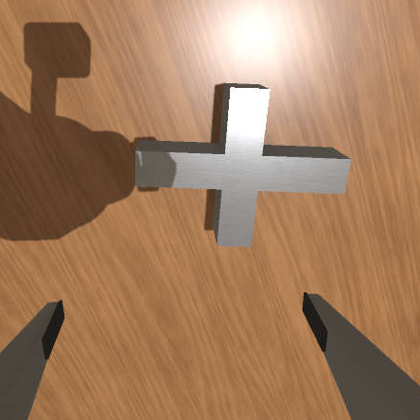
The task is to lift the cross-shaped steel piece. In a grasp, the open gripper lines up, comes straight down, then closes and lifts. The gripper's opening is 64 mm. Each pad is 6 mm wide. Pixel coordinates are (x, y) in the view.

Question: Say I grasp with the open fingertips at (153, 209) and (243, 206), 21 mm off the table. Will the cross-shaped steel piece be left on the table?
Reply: Yes
